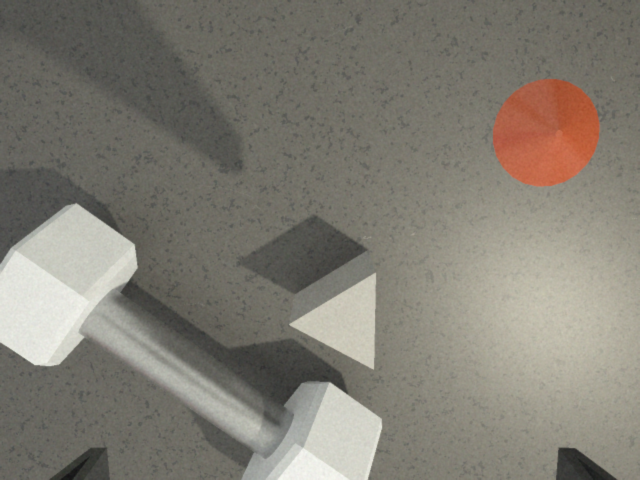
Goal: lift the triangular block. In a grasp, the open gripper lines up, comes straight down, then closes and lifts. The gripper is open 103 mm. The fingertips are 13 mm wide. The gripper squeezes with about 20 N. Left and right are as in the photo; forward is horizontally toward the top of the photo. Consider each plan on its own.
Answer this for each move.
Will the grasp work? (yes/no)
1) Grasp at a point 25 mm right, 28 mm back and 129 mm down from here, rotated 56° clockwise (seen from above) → yes
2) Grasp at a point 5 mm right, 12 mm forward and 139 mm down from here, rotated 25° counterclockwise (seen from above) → yes
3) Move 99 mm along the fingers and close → no
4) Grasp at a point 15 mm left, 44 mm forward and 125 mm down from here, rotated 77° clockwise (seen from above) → no
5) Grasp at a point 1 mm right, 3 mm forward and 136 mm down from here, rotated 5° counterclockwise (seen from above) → yes
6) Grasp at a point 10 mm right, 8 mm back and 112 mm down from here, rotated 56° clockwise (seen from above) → yes
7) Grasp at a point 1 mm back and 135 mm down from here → yes
